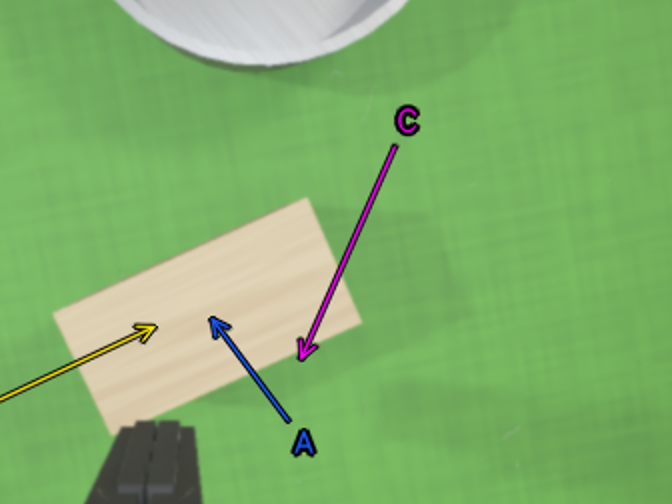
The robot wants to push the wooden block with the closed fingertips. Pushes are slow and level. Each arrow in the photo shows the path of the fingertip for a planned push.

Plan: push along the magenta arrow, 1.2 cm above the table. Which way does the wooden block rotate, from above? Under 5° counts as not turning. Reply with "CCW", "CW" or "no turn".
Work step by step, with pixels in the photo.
The push goes from [394, 146] to [301, 357].
In the photo, it goes mostly down.
The center of mass is at [207, 308].
The push's line passes right of the center of mass.
Pushing down, right of the center of mass, turns it clockwise.
Answer: CW
